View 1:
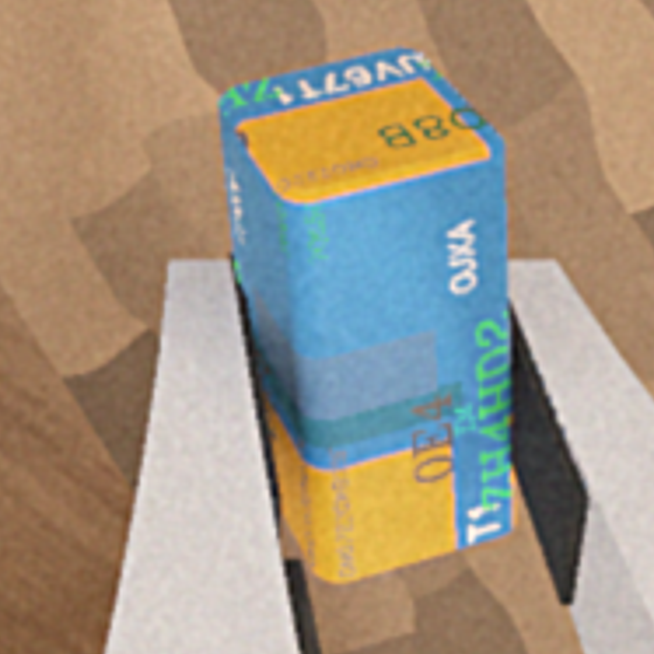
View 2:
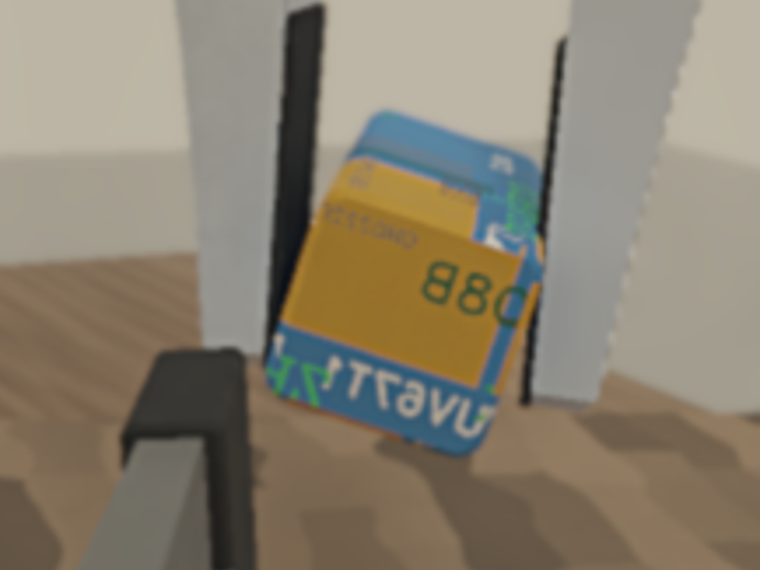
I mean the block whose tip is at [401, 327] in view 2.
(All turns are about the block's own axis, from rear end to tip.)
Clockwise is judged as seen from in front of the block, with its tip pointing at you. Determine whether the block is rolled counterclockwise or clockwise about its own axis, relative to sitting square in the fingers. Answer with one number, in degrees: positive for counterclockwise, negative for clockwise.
-14
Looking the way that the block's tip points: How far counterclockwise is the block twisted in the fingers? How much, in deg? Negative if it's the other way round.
14
